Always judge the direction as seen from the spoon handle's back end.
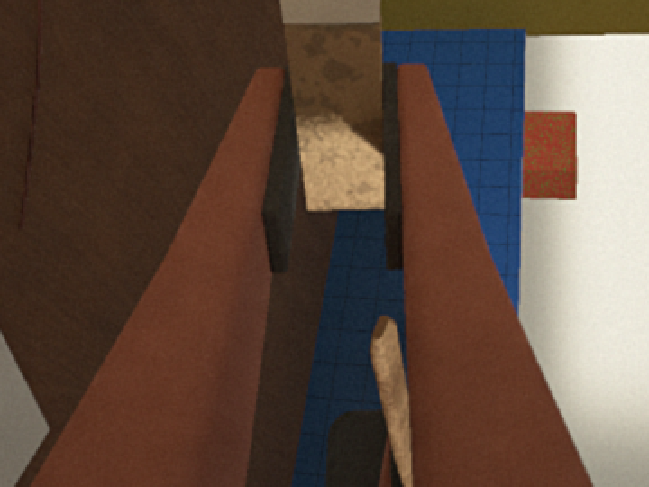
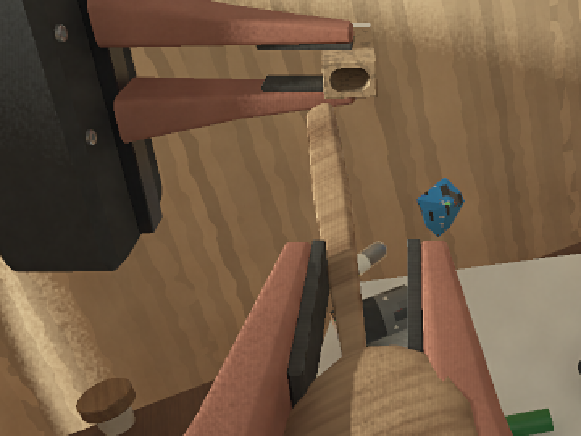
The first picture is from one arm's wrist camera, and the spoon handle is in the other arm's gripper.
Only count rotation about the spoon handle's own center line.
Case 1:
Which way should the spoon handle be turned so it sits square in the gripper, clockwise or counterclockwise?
Clockwise

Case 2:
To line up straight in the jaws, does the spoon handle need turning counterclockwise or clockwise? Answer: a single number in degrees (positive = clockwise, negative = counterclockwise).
22
